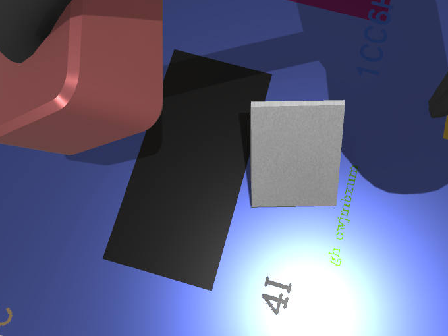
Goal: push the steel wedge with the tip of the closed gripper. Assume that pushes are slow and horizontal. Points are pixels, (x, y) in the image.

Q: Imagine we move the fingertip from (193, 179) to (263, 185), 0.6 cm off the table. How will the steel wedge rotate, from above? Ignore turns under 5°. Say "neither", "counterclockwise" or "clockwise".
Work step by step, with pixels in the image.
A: In the image, it goes mostly right.
The center of mass is at (293, 147).
The push's line passes below the center of mass.
Pushing right, below the center of mass, turns it counterclockwise.
Answer: counterclockwise
